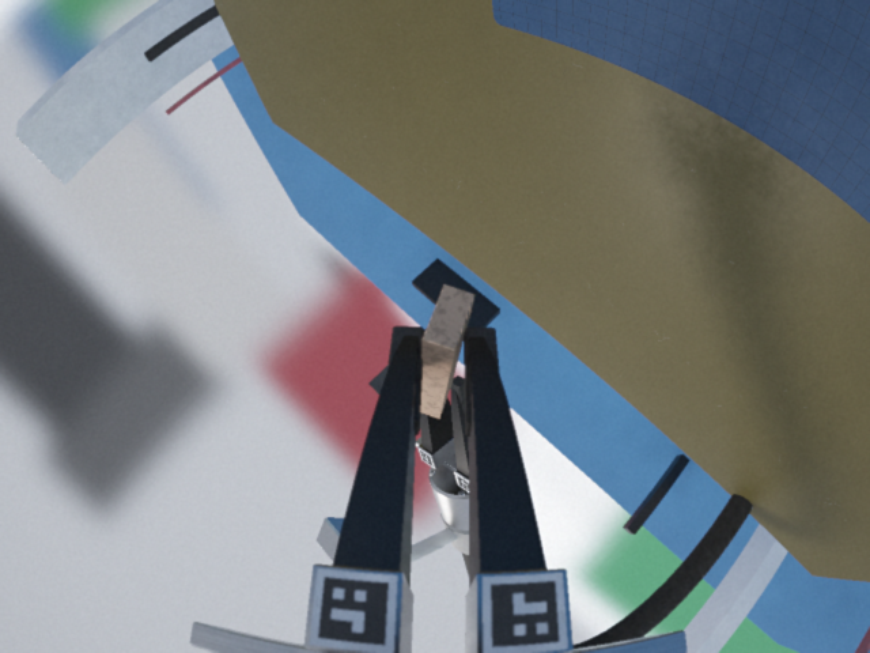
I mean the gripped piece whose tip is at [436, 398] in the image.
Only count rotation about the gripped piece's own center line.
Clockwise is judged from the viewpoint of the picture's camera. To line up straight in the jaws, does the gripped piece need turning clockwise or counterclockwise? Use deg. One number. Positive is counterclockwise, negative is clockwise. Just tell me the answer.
+18
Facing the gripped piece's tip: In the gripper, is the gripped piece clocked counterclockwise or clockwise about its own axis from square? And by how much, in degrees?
Counterclockwise, 18°
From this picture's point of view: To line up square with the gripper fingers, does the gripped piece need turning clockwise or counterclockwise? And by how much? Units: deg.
Counterclockwise, 18°
